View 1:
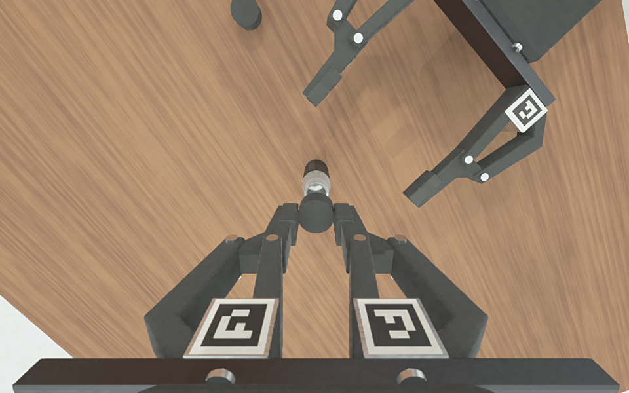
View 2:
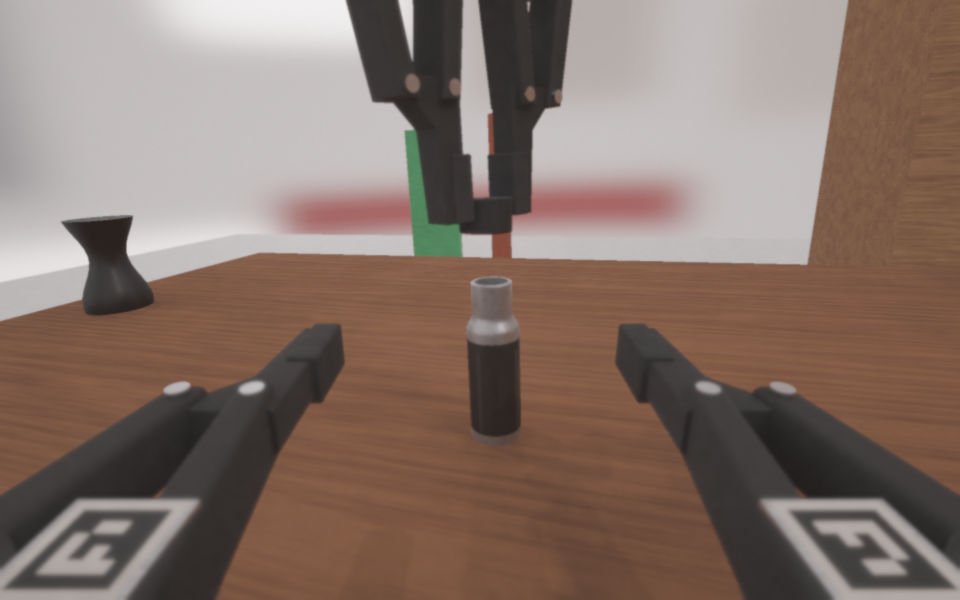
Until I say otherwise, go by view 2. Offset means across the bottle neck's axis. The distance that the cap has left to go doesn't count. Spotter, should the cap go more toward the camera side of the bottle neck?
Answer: Yes
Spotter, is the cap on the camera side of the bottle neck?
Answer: No
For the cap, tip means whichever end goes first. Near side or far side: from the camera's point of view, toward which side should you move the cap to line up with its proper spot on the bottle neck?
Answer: Near side
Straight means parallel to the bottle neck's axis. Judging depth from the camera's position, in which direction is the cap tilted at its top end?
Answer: Away from the camera's position
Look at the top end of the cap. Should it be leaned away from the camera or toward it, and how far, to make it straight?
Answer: Toward the camera, 2 degrees
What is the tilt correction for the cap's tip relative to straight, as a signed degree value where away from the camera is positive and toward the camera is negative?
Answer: +2°
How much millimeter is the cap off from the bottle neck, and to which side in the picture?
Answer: 1 mm to the left
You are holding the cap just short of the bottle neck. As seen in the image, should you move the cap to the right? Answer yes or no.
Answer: Yes
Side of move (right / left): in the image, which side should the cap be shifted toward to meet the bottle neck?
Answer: Right
